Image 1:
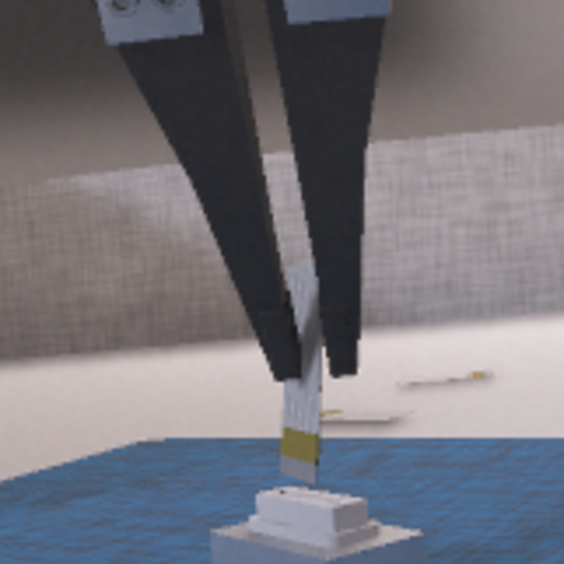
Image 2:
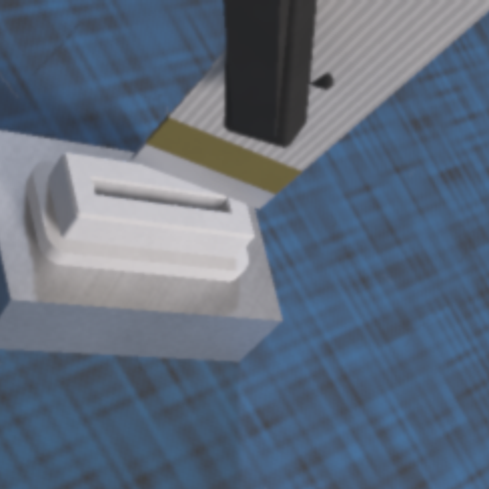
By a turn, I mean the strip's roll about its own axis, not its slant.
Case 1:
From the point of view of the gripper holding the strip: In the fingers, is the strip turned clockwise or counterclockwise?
counterclockwise

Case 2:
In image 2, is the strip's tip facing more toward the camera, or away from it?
away

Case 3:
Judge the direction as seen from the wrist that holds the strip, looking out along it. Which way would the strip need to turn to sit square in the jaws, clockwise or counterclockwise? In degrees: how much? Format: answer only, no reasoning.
32° clockwise
